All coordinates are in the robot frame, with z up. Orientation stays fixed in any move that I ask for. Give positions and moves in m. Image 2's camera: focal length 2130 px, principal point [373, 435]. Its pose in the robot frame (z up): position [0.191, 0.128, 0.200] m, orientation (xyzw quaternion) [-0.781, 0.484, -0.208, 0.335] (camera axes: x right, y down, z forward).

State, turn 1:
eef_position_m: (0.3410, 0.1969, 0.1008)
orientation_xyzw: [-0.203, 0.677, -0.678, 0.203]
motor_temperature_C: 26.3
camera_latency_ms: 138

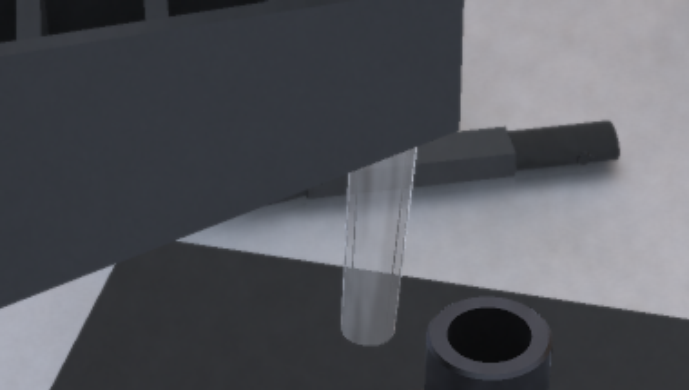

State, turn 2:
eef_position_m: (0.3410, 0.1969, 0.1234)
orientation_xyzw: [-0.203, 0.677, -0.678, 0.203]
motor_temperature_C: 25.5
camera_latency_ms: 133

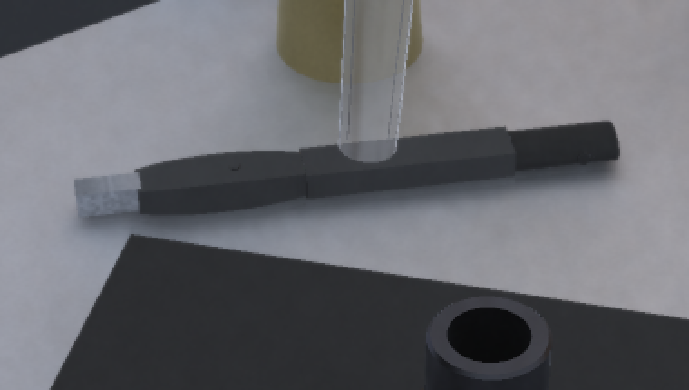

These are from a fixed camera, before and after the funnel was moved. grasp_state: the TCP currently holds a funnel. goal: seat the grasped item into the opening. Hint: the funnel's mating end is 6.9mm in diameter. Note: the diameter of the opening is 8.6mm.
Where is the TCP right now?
(0.3410, 0.1969, 0.1234)
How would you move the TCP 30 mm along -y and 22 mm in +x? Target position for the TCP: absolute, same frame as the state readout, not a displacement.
(0.3630, 0.1669, 0.1234)
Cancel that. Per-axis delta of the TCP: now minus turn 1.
(0.0000, 0.0000, 0.0226)
